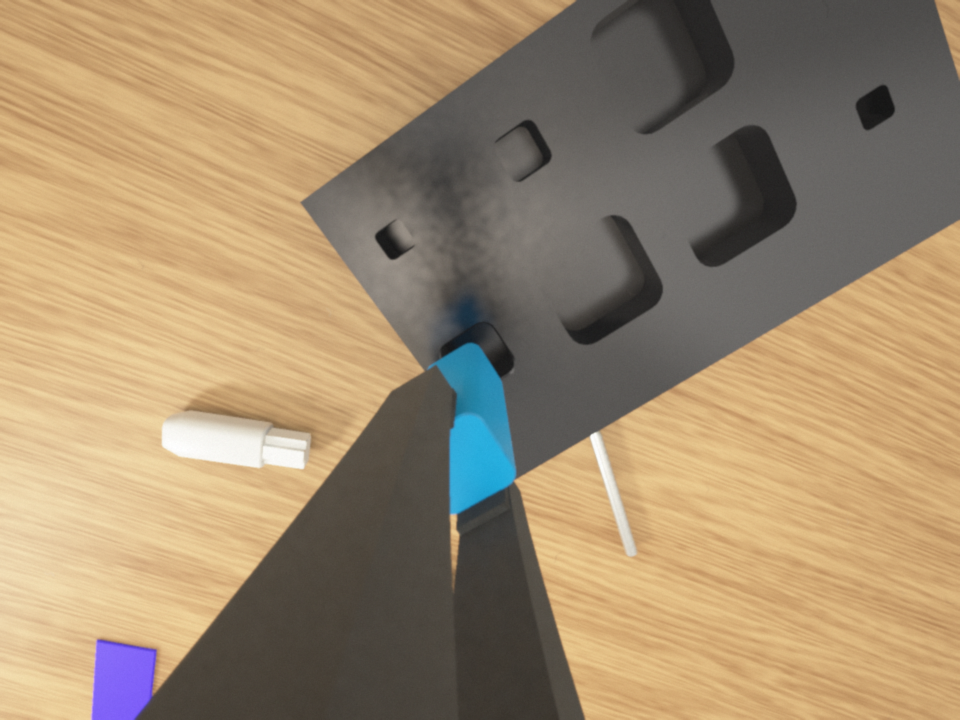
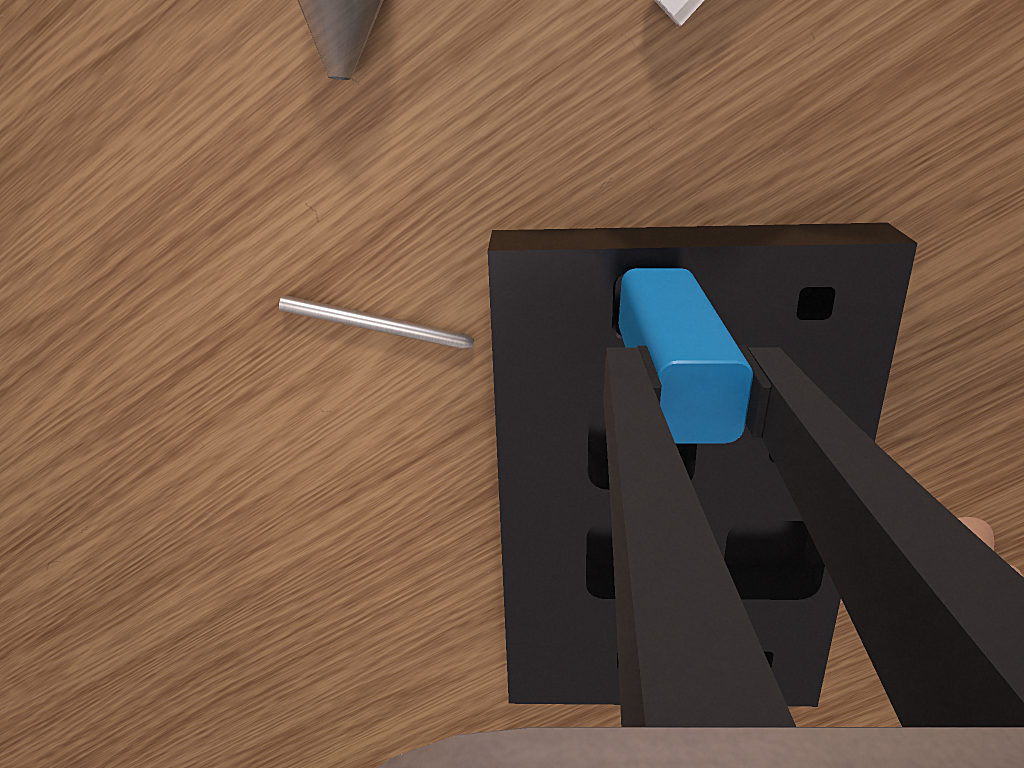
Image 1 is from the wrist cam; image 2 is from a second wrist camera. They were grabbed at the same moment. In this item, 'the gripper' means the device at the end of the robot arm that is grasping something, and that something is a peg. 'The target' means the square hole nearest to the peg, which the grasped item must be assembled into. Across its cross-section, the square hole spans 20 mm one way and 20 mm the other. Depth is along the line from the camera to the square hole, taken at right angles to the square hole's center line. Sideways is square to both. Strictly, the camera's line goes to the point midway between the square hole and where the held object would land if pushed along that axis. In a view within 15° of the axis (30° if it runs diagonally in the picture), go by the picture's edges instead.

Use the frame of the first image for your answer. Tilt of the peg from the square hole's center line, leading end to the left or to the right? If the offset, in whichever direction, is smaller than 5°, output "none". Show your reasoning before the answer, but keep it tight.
Leading end at (464, 379)
50 mm back along its center line: (460, 450)
If it were straight, that would be at (465, 456)
The difference has a component of 4.2 px to the left
At about 4.48 px/mm, that's 4.2 / 4.48 = 0.9 mm
Its tail end leans asin(0.9 / 50) = 1° that way, so its leading end points to the right
Answer: none

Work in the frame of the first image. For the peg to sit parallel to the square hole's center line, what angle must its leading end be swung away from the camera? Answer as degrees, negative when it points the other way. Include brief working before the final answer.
If it were straight, the peg would be seen about 20° from end-on
It's seen about 18° from end-on
Its tail end leans 20 - 18 = 2° nearer to the camera, so its leading end points further from the camera
Answer: -2

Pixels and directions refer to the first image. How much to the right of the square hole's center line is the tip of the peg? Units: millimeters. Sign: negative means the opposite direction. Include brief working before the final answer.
Leading end at (464, 379), square hole at (477, 359)
Gap along the axis ≈ 10.8 mm
Pushed straight in, it lands at (464, 368)
Its miss has a component of 13.6 px to the left
Scale that way ≈ 2.99 px/mm
Offset = 13.6 / 2.99 = 4.5 mm
Answer: -4.5

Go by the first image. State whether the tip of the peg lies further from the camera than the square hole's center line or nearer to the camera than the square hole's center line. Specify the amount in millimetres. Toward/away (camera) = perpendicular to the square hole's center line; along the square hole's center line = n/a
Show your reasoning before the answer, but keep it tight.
The first image: leading end at (464, 379), square hole at (477, 359)
The second image: leading end at (655, 302), square hole at (650, 306)
Let g be the gap along the axis, d the offset away from the first image's camera, and s the offset to the right in the first image
s ≈ -4.6 mm
In the first image it looks 5.9 mm out along the axis: 0.31 g + 0.95 d + 0.04 s = 5.9
In the second image it looks -0.5 mm out along the axis: 0.39 g - 0.71 d + 0.59 s = -0.5
Solving: g = 10.9 mm, d = 2.9 mm
Answer: further, 2.9 mm
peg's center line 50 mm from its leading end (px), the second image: (694, 387)
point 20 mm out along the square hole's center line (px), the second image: (659, 333)
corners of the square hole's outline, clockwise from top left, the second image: (615, 273), (687, 272), (682, 337), (613, 338)
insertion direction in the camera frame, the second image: [0.04, -0.46, 0.89]
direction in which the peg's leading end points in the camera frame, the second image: [0.00, -0.46, 0.89]
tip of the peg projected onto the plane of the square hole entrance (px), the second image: (650, 288)

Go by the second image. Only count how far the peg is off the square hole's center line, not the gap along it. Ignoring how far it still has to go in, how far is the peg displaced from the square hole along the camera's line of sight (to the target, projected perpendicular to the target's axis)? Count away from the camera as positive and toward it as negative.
-5.1 mm

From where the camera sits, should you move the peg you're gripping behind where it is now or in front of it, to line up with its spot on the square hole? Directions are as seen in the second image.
Behind
